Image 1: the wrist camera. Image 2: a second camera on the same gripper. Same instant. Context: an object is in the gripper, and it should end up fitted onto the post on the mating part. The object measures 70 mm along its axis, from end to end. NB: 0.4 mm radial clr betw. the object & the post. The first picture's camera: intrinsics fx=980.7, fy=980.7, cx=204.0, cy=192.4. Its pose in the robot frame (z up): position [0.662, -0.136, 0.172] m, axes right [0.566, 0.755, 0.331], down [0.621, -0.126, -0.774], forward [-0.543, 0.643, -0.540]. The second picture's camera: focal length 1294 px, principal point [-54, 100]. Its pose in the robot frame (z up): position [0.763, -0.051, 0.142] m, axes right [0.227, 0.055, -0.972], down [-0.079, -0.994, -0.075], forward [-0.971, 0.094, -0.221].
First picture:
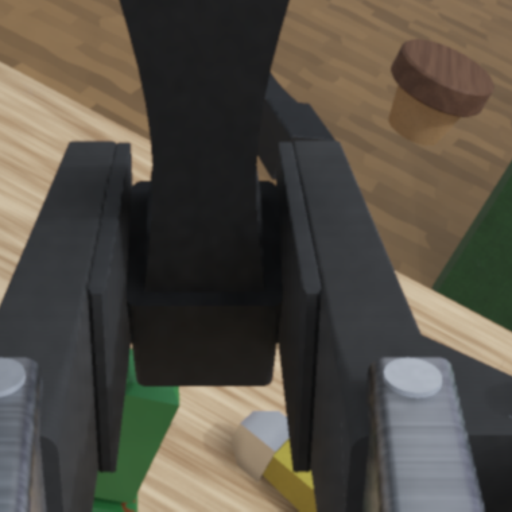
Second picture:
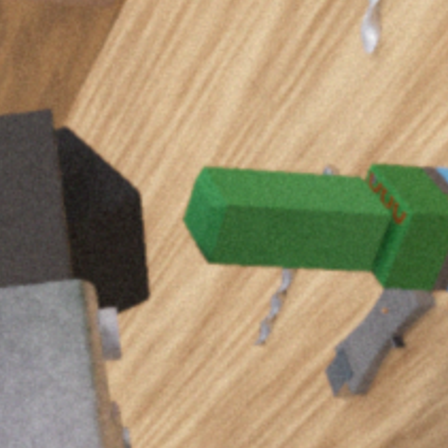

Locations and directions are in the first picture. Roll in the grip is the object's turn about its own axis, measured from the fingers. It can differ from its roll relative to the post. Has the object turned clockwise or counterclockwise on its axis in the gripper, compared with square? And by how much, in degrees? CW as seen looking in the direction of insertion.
0 deg
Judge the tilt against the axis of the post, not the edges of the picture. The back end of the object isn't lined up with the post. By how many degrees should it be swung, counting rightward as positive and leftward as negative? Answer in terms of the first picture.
+13°
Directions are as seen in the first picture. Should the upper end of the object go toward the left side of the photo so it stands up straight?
No
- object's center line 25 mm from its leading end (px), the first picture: [204, 227]
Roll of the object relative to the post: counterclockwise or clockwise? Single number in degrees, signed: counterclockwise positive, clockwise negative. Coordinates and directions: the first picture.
0
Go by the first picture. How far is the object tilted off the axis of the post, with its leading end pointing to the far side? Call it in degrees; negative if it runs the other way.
23
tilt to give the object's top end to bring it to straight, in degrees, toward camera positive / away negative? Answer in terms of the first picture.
-23°
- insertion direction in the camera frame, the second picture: [0.97, 0.07, 0.22]
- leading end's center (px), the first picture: [204, 326]
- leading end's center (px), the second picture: [107, 211]
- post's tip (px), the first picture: [151, 369]
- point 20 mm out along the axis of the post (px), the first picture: [193, 275]
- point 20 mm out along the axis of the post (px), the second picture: [62, 205]
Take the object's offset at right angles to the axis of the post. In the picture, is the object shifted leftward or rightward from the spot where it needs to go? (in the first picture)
It's shifted rightward.
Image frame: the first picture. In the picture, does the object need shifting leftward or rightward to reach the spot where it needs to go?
It needs shifting leftward.
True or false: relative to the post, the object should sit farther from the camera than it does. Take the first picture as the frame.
True
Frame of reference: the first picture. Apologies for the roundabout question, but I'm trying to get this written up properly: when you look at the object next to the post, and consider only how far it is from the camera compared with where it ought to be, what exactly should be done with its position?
Move it farther from the camera
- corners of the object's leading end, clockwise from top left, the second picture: [64, 121], [142, 190], [152, 303], [77, 228]
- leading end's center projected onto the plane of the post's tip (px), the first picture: [170, 398]
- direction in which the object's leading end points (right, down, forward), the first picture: [0.00, 0.60, 0.80]
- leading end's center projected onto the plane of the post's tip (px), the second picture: [214, 217]
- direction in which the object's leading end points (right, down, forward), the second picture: [0.88, -0.36, 0.30]
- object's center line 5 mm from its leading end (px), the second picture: [75, 225]
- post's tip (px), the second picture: [196, 213]
